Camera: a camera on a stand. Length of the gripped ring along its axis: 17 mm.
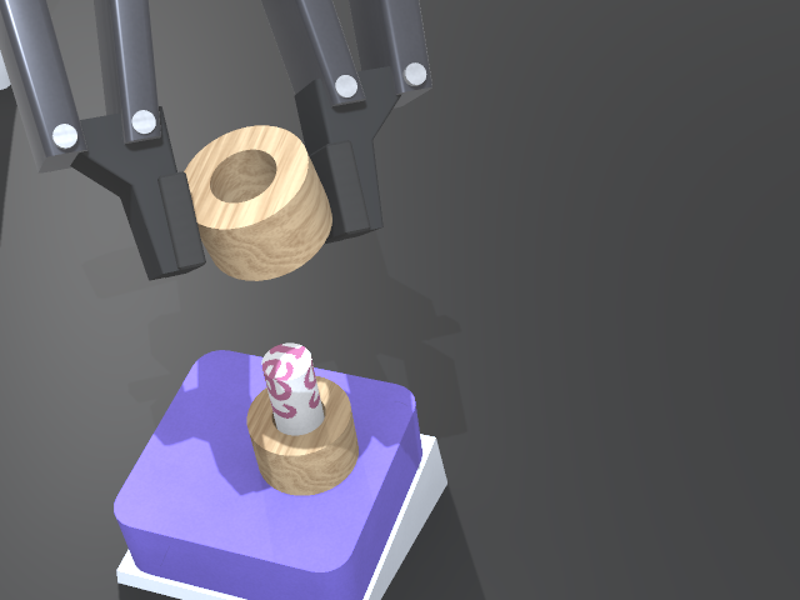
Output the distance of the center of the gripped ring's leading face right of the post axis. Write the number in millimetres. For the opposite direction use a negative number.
3.1

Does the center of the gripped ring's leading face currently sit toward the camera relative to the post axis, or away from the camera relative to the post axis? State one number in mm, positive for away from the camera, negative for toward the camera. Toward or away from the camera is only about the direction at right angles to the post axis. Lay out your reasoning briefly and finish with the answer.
Leading end at (270, 229), post at (286, 361)
Gap along the axis ≈ 61.4 mm
Pushed straight on, it lands at (313, 421)
Its miss has a component of 63.9 px toward the camera
Scale that way ≈ 3.1 px/mm
Offset = 63.9 / 3.1 = 20.6 mm
Answer: -20.6

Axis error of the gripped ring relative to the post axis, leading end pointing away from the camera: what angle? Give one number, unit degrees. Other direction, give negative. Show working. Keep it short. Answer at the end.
Leading end at (270, 229)
10 mm back along its center line: (254, 198)
If it were straight, that would be at (262, 193)
The difference has a component of 2.6 px toward the camera
At about 3.24 px/mm, that's 2.6 / 3.24 = 0.8 mm
Its tail end leans asin(0.8 / 10) = 5° that way, so its leading end points away from the camera
Answer: 5

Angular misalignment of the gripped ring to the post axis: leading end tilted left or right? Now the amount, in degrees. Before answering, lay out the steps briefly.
Leading end at (270, 229)
10 mm back along its center line: (254, 198)
If it were straight, that would be at (262, 193)
The difference has a component of 8.8 px left
At about 5.02 px/mm, that's 8.8 / 5.02 = 1.8 mm
Its tail end leans asin(1.8 / 10) = 10° that way, so its leading end points right
Answer: 10 deg right

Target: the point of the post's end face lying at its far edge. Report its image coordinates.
(282, 343)

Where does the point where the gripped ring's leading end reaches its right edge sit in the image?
(331, 207)

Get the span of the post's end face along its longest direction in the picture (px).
51

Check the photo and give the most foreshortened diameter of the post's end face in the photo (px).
37

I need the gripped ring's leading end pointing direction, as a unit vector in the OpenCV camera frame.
[0.26, 0.59, 0.76]
